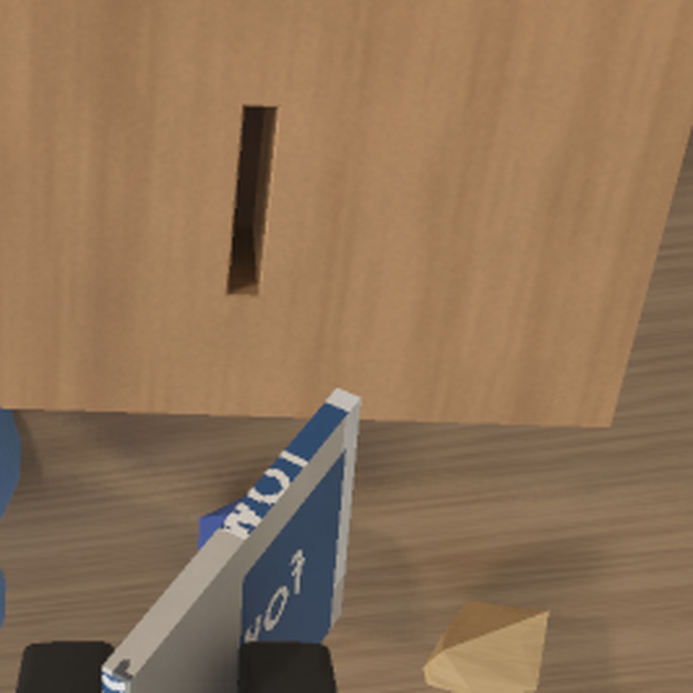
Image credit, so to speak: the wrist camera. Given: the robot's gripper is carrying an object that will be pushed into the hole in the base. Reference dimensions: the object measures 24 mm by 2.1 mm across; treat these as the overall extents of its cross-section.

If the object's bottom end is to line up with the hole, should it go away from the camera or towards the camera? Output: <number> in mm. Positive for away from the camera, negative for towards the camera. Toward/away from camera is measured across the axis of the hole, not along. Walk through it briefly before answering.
Leading end at [340, 504], hole at [251, 205]
Gap along the axis ≈ 45.7 mm
Pushed straight in, it lands at [295, 181]
Its miss has a component of 18.7 px towards the camera
Scale that way ≈ 7.46 px/mm
Offset = 18.7 / 7.46 = 2.5 mm
Answer: 2.5

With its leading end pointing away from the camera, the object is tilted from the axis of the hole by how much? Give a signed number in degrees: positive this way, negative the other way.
8

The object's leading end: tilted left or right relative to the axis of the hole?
Right

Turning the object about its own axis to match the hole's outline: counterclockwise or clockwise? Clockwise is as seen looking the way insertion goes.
Clockwise
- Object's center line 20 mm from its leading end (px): [211, 673]
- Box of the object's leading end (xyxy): [320, 386, 362, 613]
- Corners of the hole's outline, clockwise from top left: [244, 106], [278, 107], [258, 296], [227, 295]
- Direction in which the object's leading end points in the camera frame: [0.55, -0.39, 0.74]
